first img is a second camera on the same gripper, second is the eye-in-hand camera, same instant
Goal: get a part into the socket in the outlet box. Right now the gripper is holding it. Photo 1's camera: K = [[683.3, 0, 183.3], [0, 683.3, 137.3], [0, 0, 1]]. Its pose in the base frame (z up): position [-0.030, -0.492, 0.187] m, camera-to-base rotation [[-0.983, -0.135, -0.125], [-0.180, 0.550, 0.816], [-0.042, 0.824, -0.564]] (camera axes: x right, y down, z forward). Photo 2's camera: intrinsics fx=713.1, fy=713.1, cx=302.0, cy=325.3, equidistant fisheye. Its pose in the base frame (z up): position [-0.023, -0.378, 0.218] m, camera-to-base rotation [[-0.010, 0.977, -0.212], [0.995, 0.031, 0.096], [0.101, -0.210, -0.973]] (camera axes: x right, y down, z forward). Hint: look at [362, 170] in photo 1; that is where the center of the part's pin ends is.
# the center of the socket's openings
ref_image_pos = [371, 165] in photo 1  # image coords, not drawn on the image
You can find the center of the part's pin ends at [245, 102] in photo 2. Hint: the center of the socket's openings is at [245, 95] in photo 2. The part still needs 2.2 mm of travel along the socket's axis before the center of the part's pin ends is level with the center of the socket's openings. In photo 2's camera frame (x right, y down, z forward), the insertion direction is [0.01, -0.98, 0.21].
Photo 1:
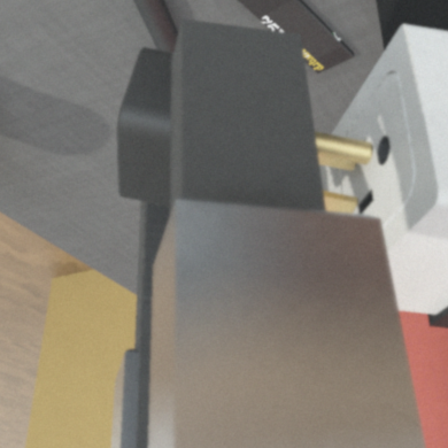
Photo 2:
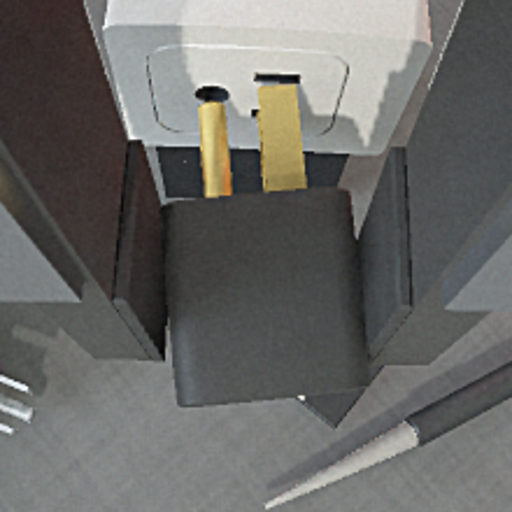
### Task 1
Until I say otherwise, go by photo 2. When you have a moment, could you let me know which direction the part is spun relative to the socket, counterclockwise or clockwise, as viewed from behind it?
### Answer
Counterclockwise
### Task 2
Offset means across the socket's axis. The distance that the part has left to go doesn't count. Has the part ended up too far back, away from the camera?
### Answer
No
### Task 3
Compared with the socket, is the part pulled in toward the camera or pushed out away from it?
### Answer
Pulled in
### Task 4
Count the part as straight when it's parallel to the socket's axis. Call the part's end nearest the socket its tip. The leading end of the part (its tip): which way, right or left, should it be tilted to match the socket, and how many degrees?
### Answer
Right, 7°
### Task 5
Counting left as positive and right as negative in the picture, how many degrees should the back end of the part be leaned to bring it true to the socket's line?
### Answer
7°
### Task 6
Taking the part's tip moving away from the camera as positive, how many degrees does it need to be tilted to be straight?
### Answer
9°
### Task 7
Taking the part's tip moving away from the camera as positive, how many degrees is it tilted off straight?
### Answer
-9°
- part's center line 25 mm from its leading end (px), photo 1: [245, 146]
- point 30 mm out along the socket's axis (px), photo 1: [233, 146]
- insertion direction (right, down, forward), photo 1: [0.98, 0.14, 0.13]
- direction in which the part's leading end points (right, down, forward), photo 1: [0.98, 0.20, -0.07]
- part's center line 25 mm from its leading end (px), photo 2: [258, 243]
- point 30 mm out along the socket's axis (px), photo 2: [238, 257]
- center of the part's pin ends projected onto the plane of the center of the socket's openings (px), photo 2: [245, 91]
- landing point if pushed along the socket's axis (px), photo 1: [372, 171]
